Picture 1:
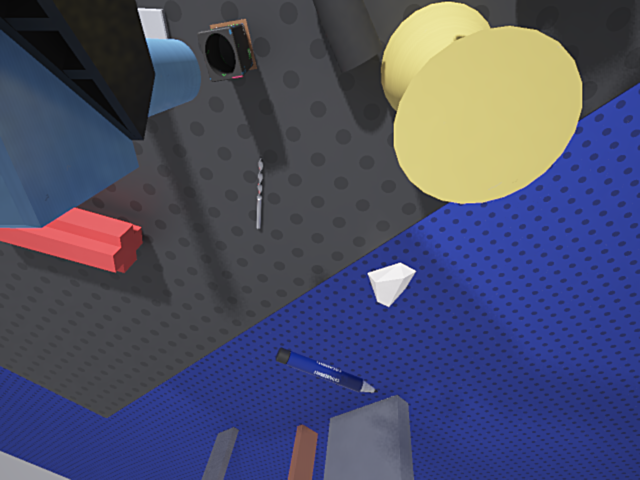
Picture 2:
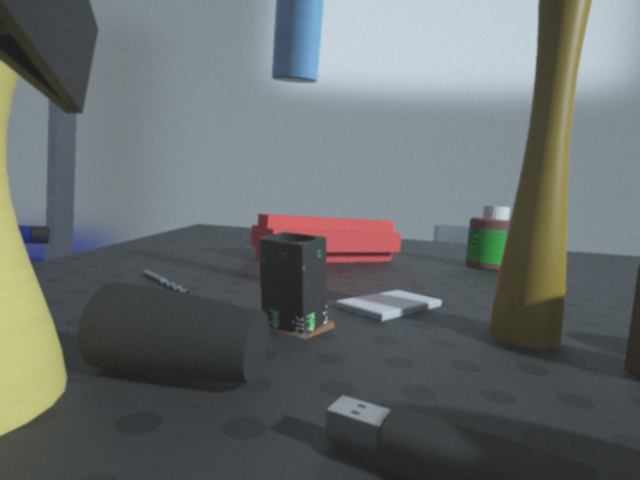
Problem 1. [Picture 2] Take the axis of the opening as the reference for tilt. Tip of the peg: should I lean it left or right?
Right.
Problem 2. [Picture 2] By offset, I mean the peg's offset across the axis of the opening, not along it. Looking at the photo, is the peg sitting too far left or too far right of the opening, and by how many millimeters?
Too far right, 1 mm
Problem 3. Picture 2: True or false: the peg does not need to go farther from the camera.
False
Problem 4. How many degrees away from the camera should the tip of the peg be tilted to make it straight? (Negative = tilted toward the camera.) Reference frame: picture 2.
-3°
